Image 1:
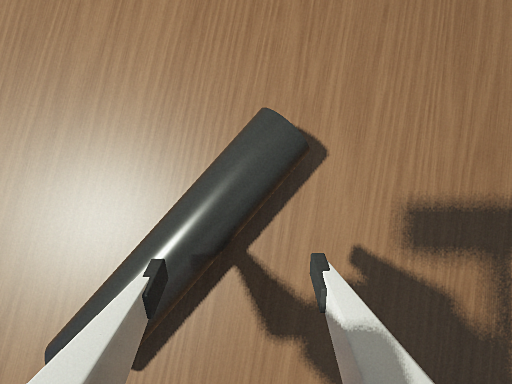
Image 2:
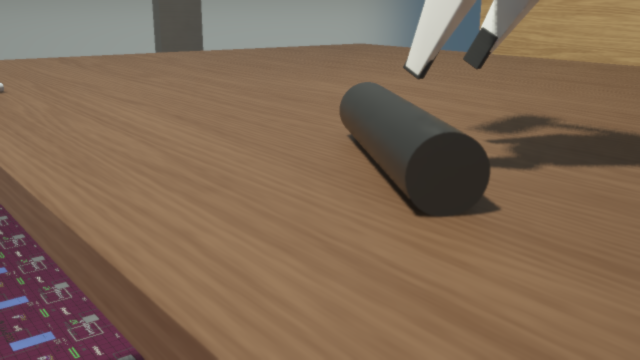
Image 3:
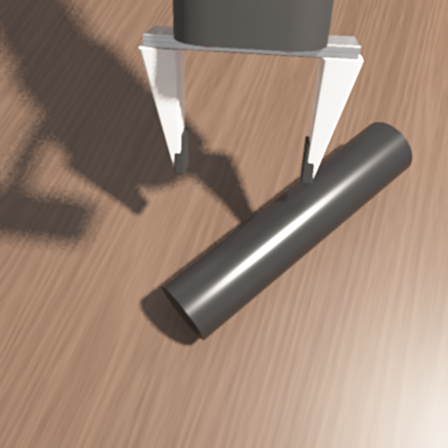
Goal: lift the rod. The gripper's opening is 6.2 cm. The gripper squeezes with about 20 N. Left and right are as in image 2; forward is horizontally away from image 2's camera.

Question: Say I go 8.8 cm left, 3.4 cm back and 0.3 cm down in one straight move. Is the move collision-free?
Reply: Yes.
